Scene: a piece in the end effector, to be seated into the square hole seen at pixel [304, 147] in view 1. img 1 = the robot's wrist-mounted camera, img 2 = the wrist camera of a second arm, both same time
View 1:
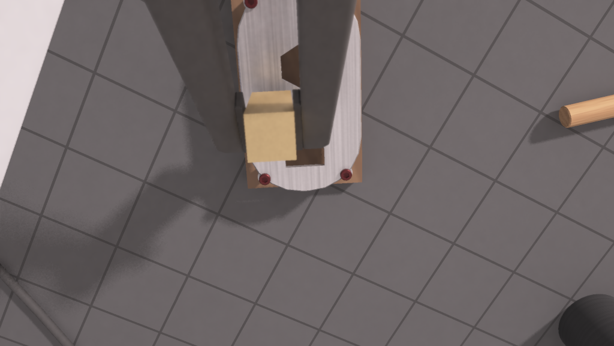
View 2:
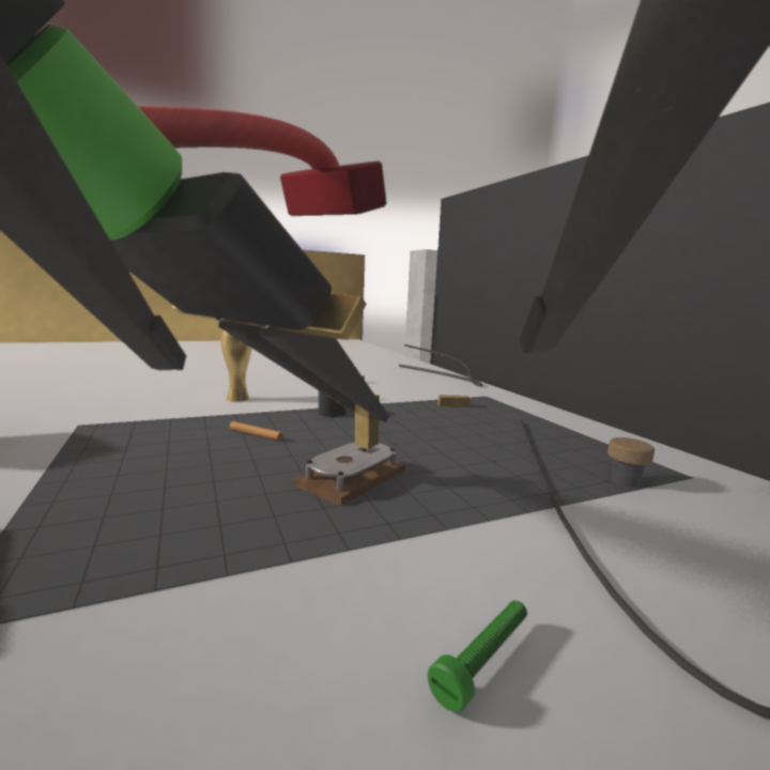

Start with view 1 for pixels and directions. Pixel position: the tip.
(272,110)

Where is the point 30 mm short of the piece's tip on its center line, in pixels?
(270,132)

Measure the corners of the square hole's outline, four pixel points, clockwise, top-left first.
(283,129), (323,127), (324,165), (285,167)

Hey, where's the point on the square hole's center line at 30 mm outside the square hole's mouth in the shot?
(308,177)

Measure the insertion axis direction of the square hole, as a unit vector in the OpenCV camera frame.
[-0.04, -0.32, 0.95]

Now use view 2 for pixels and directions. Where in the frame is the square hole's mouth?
(369,449)

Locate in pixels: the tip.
(366,444)

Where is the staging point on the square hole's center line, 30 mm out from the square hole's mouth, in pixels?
(370,409)

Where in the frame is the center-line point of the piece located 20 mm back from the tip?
(367,416)

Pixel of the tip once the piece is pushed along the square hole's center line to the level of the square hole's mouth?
(366,458)

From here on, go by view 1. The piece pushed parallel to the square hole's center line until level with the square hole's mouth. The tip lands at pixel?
(273,104)

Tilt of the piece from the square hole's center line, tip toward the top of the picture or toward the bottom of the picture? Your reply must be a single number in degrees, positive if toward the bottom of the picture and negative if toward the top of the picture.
1

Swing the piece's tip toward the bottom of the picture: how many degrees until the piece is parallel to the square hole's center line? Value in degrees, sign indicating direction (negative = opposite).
-1

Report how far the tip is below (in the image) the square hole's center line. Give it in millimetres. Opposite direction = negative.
-14.5

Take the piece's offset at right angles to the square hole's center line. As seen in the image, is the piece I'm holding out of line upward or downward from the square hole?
upward

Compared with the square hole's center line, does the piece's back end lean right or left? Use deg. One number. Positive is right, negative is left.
1
